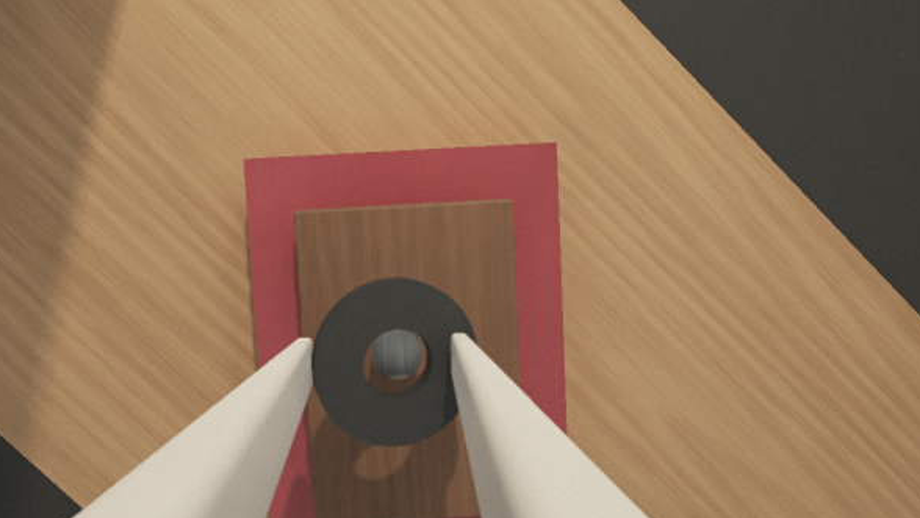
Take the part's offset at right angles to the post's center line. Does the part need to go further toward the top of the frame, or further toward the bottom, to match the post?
Further toward the bottom

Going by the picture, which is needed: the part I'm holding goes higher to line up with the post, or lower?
lower

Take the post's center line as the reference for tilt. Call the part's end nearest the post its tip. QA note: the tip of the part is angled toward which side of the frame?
Left

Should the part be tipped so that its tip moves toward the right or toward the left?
Its tip should move toward the right.

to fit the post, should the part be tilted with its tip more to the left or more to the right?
right

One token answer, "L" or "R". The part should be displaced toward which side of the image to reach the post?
R
